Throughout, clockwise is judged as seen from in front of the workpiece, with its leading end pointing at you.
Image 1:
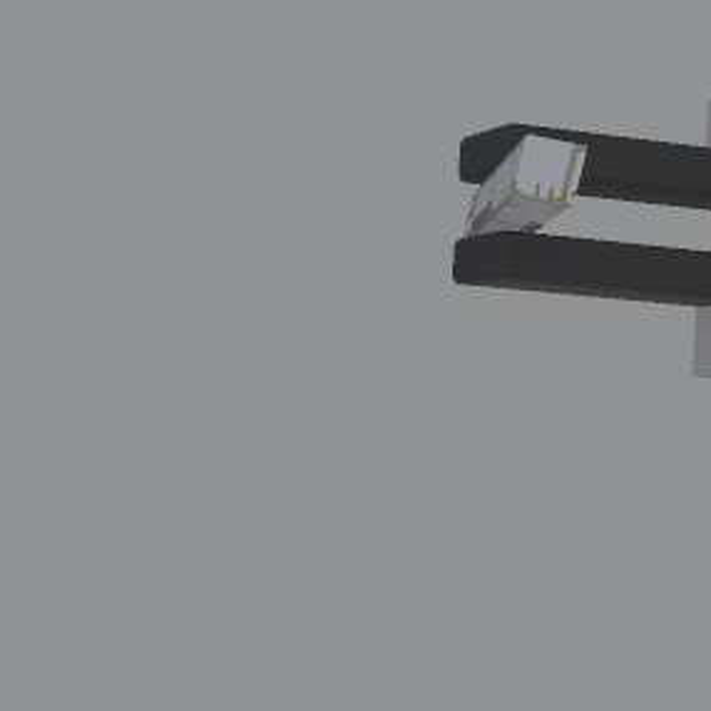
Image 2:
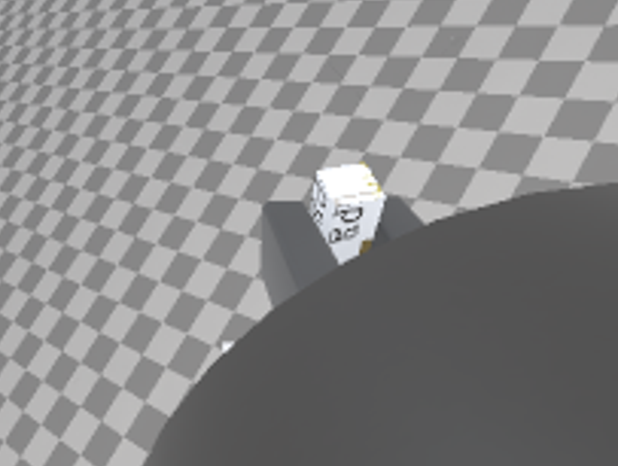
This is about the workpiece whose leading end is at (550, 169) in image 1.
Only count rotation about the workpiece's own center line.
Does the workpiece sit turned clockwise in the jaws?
Yes
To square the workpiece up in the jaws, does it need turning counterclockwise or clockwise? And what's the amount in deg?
Counterclockwise, 10°
